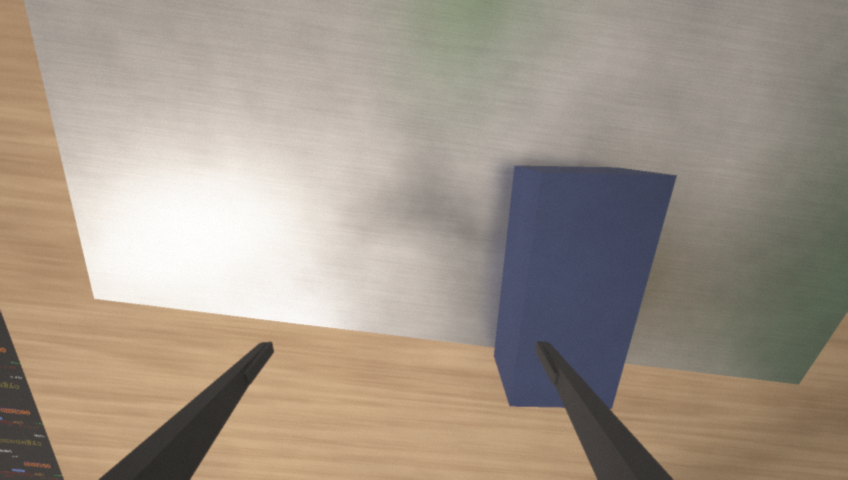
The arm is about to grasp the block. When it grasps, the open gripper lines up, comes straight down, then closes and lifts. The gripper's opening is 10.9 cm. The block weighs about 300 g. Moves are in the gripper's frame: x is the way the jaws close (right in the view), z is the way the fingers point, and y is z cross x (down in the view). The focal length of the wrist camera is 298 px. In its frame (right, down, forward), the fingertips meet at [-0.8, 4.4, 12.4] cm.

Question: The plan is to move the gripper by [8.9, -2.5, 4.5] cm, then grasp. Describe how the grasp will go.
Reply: It's held firmly, and lifts cleanly.

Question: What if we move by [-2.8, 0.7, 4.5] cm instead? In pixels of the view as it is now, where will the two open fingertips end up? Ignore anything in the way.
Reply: [265, 304] and [456, 304]

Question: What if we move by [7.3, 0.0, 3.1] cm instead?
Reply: [443, 307] and [658, 306]

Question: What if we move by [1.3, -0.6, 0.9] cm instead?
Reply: [311, 321] and [560, 320]

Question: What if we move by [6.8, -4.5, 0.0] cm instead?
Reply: [438, 244] and [737, 243]
